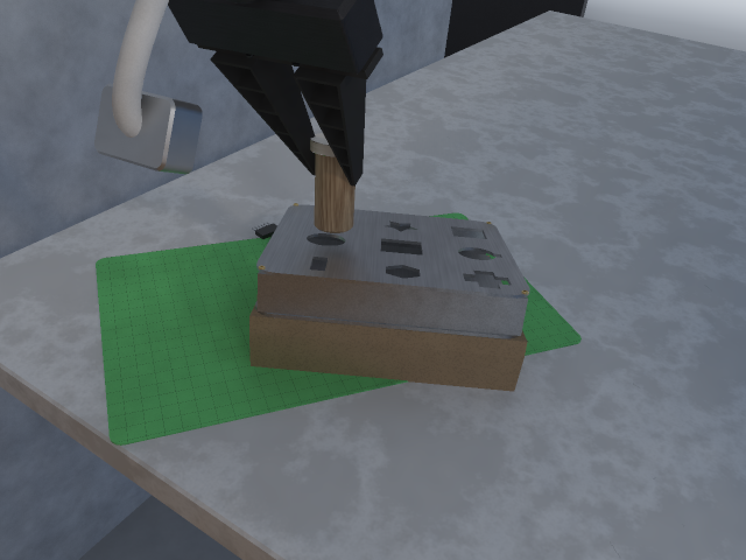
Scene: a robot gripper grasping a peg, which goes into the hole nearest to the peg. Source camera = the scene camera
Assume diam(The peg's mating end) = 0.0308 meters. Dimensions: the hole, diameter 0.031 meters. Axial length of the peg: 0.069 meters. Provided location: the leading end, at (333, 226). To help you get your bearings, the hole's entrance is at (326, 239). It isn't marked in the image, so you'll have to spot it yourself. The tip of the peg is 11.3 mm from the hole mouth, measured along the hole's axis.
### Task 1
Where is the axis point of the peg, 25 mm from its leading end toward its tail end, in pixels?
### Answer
(334, 196)
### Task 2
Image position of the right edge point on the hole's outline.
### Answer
(345, 240)
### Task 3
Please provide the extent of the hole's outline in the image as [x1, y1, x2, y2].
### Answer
[306, 233, 345, 245]
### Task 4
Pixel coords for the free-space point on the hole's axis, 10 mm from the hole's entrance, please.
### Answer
(327, 227)
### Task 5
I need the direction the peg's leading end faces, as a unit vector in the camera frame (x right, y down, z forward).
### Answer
[-0.06, 0.89, 0.44]
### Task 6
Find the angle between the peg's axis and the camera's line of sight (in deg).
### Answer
68 degrees
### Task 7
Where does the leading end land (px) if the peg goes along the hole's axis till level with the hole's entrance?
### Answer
(332, 240)
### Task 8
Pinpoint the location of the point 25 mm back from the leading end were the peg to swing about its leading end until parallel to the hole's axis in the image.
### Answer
(335, 195)
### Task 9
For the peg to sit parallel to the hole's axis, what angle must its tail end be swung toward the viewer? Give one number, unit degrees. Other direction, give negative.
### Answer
-5
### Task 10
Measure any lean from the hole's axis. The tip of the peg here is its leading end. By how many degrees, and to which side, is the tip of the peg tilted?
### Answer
2° to the right
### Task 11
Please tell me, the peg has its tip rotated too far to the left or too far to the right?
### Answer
Too far to the right.
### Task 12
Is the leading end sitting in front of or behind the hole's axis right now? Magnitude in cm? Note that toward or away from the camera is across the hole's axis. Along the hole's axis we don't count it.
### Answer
Hard to tell from this view: somewhere between 1.10 cm in front and 0.20 cm behind. I'd look again from closer, or from another side.
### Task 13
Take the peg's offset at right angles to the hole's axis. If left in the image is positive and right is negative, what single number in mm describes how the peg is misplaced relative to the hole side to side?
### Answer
-5.1 mm
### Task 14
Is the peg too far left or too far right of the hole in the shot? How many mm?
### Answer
Right, 5.1 mm
